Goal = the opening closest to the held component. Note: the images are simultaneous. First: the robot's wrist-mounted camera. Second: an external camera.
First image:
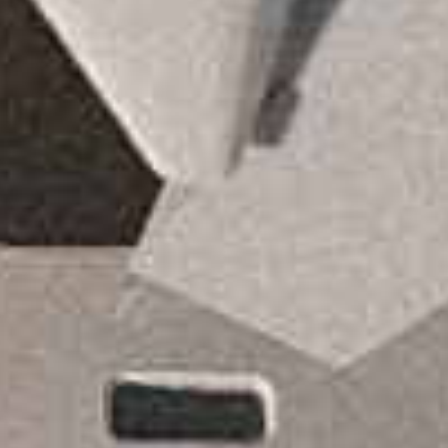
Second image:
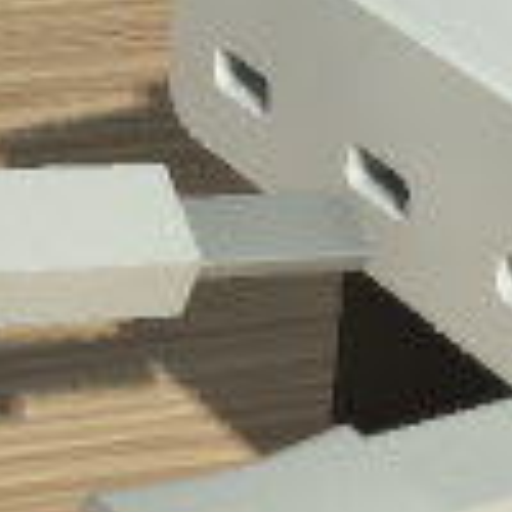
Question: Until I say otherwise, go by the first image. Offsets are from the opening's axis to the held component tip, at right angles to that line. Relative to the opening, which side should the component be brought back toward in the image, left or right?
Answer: Right
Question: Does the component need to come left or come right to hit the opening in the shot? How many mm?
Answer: Right, 1.8 mm
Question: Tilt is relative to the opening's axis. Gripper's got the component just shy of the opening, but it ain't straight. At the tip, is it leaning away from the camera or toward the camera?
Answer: Away
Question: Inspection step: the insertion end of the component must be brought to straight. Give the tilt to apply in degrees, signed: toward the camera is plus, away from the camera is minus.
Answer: 3°
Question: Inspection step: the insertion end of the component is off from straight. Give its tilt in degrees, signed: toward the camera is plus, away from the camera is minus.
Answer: -3°
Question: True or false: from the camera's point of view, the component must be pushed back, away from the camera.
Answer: False
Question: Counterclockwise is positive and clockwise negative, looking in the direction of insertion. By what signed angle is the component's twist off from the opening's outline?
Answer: -22°
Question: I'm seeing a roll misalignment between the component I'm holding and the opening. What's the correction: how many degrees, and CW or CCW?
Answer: 22° CCW
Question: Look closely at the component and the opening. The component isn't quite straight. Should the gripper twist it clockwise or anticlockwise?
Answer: anticlockwise
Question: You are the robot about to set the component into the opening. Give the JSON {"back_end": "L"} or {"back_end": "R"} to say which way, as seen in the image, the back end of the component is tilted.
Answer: {"back_end": "R"}
